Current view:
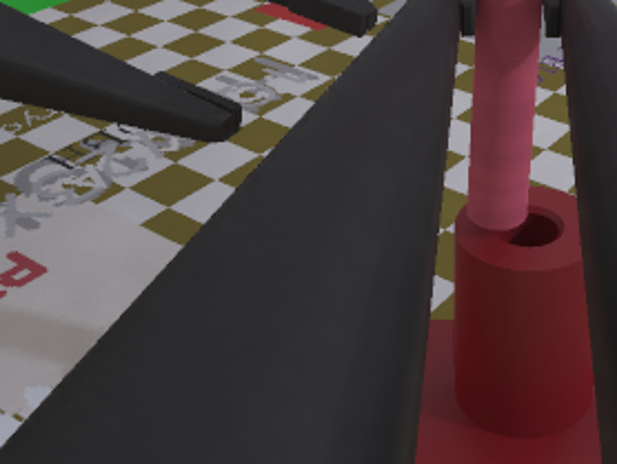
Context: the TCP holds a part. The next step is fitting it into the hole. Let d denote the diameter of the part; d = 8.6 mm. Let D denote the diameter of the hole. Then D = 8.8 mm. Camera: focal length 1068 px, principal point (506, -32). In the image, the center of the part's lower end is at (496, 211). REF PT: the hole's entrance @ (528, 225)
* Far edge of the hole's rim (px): (528, 208)
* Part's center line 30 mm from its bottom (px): (508, 22)
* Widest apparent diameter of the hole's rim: 61 px
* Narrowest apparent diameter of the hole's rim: 35 px
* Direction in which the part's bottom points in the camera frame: [-0.05, 0.91, 0.40]
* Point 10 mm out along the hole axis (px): (529, 164)
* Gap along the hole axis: 2 mm
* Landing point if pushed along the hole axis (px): (496, 224)
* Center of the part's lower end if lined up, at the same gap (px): (528, 212)

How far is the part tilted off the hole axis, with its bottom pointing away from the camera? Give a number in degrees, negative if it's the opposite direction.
3

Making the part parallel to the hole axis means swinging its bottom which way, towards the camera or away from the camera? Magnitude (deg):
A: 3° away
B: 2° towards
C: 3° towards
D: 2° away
C

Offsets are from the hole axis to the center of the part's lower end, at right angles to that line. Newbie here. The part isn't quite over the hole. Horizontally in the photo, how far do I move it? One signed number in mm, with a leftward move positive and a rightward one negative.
-5 mm

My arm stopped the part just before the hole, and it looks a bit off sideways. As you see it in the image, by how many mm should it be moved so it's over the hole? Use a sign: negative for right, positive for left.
-5 mm

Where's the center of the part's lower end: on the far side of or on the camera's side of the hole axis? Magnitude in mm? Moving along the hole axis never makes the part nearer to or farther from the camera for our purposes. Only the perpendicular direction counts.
0 mm
